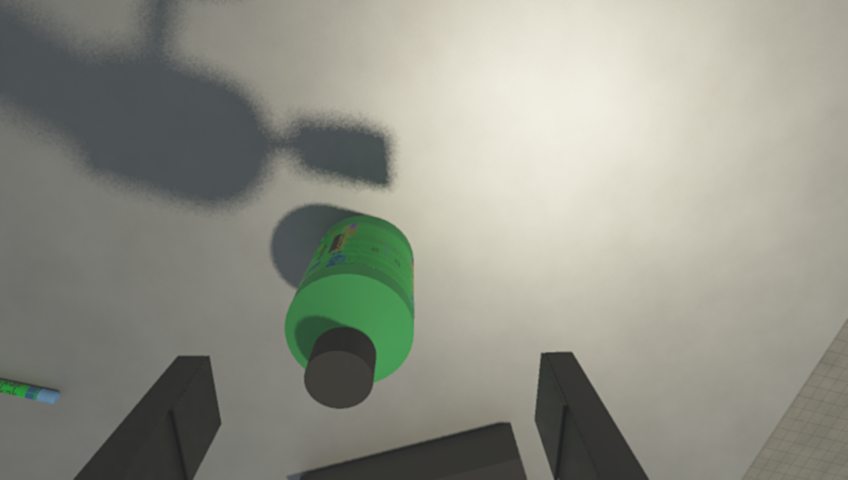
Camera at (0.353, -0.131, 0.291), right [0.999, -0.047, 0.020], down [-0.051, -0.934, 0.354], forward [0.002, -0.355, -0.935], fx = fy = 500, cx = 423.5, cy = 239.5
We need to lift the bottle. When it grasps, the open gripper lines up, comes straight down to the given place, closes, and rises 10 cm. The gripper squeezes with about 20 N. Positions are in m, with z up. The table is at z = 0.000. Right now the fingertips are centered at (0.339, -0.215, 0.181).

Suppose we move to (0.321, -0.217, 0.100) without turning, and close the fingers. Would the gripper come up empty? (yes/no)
yes

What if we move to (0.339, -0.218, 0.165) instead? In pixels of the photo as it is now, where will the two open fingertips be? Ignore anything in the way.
(237, 368) and (524, 365)

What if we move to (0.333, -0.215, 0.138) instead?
(245, 312) and (492, 310)
